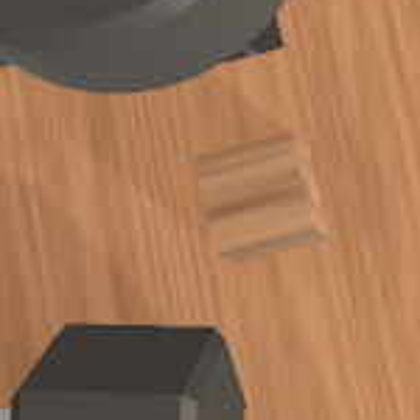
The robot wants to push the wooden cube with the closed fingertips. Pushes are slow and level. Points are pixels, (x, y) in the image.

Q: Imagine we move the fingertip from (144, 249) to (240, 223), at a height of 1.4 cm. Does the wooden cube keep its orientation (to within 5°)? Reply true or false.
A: false

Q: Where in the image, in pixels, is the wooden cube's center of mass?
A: (263, 199)

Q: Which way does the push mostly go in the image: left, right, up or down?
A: right
